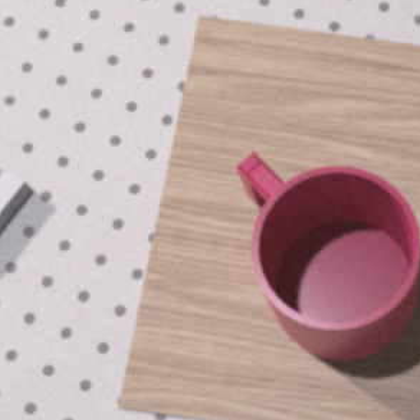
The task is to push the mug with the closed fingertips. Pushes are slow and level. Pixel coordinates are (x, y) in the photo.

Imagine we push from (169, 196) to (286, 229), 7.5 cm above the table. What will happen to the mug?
It slides along with almost no turn.
